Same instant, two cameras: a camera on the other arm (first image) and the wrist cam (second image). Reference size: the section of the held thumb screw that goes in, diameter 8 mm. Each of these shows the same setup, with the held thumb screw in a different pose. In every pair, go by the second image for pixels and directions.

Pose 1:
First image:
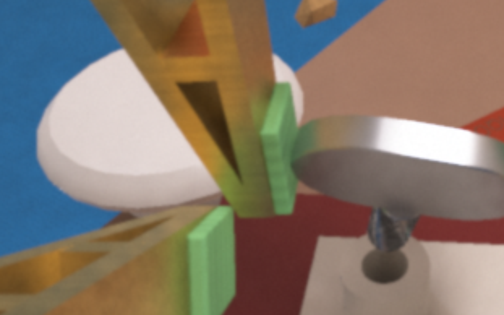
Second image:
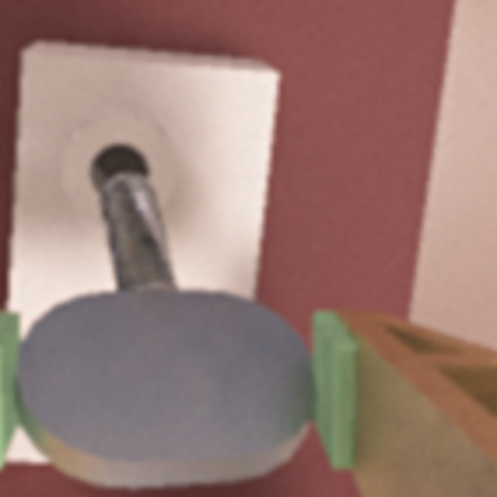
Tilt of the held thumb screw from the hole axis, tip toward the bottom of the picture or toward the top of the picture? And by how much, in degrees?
up, 27.1°
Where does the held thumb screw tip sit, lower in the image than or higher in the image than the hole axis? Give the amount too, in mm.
lower, 1 mm
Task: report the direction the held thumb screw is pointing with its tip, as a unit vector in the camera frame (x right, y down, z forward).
[-0.17, -0.63, 0.76]
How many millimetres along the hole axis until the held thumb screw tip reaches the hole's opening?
10 mm

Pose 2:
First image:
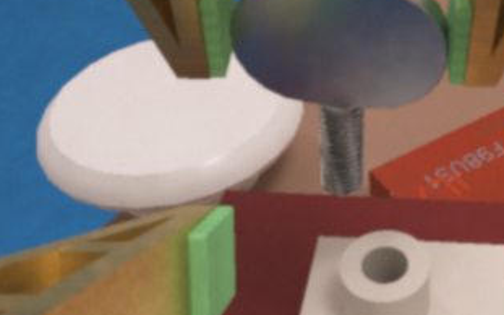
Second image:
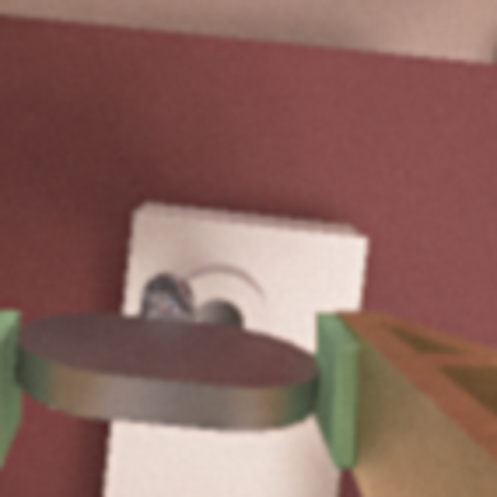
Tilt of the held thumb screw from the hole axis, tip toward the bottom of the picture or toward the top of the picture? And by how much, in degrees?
up, 3.9°
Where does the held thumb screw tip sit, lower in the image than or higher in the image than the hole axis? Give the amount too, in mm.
higher, 7 mm
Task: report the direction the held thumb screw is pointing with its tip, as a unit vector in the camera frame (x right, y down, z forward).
[0.00, -0.11, 0.99]
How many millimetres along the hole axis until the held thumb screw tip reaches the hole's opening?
15 mm

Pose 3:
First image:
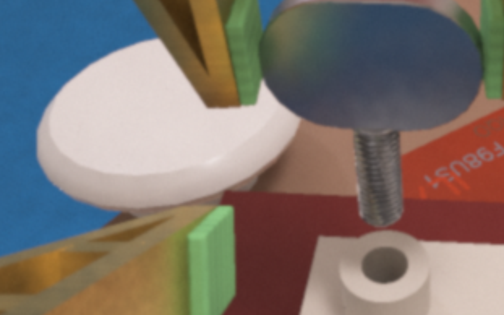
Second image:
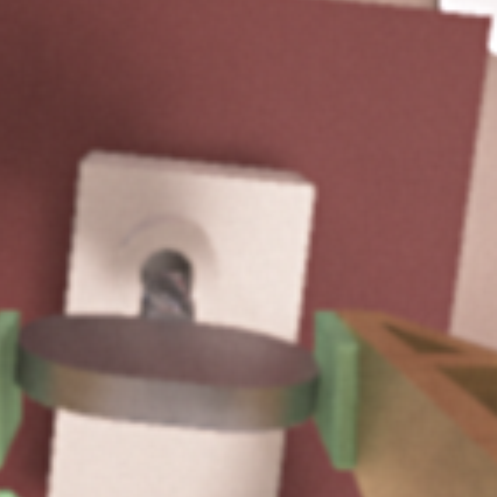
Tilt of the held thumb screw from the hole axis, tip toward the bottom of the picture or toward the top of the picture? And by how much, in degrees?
0.0°
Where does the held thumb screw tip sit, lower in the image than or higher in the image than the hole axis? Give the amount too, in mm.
0 mm
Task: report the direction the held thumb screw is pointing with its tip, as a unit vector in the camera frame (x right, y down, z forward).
[0.00, -0.11, 0.99]
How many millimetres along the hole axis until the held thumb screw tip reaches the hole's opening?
15 mm

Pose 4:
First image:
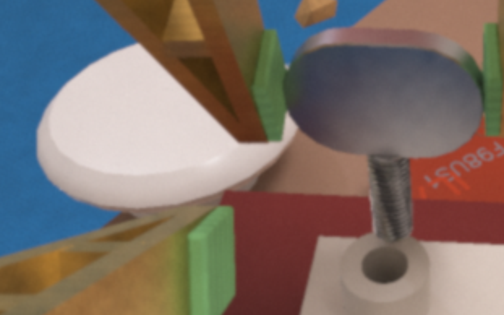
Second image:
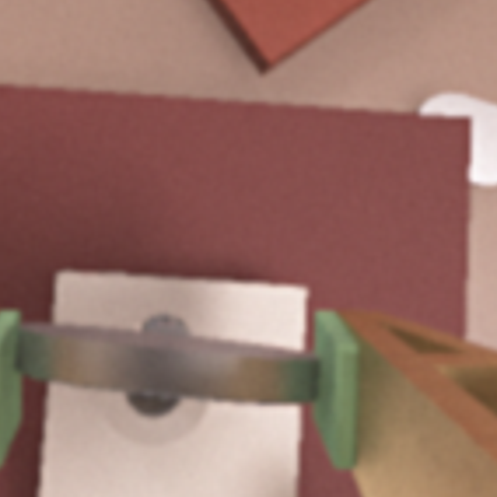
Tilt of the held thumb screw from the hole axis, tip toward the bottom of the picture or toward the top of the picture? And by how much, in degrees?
down, 0.1°
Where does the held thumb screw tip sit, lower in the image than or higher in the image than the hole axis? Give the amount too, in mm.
higher, 7 mm
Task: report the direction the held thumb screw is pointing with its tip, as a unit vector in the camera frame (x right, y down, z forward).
[-0.01, 0.10, 0.99]
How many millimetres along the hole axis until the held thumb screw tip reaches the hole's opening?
2 mm

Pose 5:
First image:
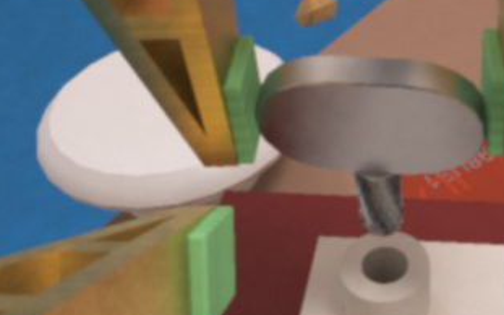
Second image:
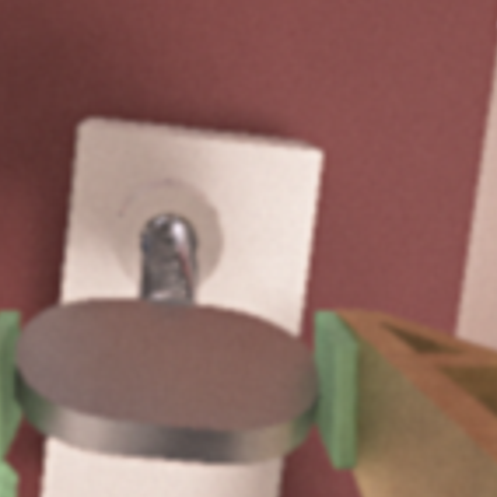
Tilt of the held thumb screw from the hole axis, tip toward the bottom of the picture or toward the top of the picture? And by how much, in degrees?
up, 16.8°
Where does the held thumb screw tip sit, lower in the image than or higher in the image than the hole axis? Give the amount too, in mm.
higher, 2 mm
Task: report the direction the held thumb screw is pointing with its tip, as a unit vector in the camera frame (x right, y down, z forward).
[0.01, -0.39, 0.92]
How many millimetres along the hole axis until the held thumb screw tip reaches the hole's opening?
10 mm

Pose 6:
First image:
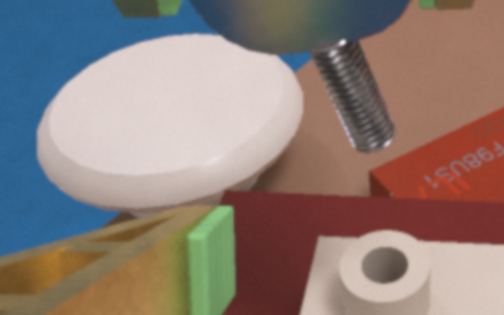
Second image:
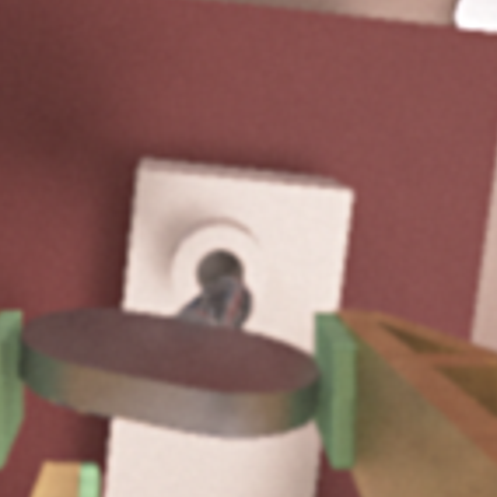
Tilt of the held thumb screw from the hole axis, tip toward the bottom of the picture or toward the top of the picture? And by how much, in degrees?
down, 0.7°
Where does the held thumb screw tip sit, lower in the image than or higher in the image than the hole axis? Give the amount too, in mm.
higher, 2 mm
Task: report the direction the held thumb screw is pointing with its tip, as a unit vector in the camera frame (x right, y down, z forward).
[0.28, -0.09, 0.96]
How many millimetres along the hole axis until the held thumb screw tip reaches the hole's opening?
30 mm
